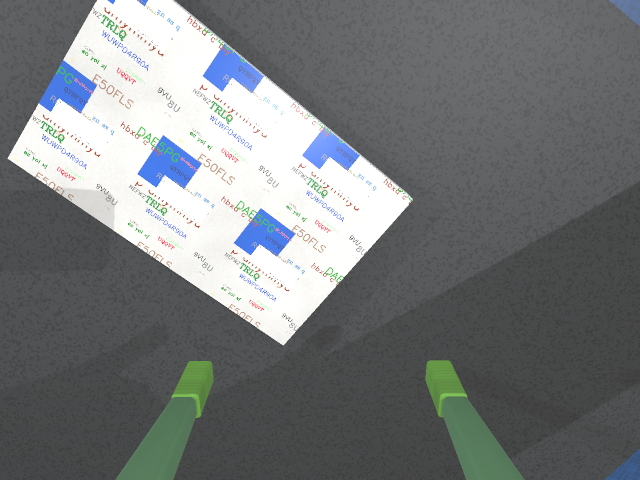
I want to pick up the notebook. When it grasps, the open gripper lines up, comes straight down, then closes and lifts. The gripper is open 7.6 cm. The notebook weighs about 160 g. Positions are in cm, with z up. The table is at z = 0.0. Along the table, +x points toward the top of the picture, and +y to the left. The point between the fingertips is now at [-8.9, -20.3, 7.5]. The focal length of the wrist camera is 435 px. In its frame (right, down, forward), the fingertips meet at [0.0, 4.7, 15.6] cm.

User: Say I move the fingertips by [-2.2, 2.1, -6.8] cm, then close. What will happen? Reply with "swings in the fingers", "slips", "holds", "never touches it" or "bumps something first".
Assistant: slips
